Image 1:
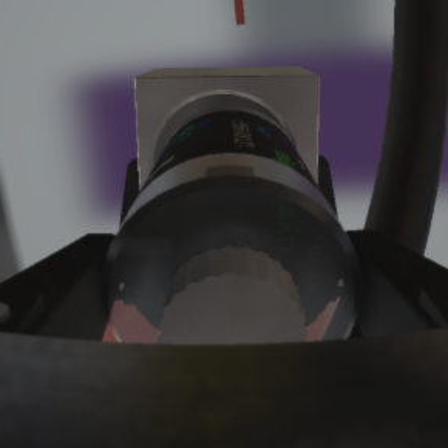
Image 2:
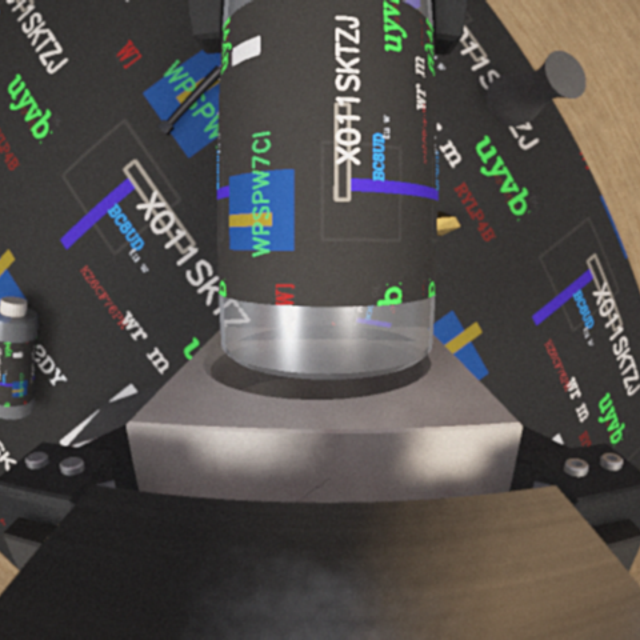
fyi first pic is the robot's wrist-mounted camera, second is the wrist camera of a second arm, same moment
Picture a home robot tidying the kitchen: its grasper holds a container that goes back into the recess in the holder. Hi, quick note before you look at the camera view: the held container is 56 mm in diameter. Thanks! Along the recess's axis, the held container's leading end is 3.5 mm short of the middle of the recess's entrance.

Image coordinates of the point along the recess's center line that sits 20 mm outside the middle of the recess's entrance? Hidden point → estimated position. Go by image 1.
(222, 178)

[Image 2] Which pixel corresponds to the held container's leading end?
(326, 346)

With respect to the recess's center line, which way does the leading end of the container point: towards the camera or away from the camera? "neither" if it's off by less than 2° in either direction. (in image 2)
neither

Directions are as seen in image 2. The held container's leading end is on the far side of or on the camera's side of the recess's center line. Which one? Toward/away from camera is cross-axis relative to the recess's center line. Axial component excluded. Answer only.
Camera's side

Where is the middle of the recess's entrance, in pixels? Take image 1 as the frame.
(223, 165)

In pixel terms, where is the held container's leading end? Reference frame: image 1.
(229, 172)

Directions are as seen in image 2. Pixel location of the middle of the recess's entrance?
(317, 356)

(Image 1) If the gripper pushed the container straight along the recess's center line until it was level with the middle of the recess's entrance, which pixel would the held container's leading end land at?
(229, 170)

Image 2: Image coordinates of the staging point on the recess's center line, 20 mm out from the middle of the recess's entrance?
(317, 284)

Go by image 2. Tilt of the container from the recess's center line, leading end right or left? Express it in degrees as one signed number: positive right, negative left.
0

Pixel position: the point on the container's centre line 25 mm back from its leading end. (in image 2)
(327, 252)

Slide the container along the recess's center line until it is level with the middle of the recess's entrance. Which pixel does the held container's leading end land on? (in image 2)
(326, 359)
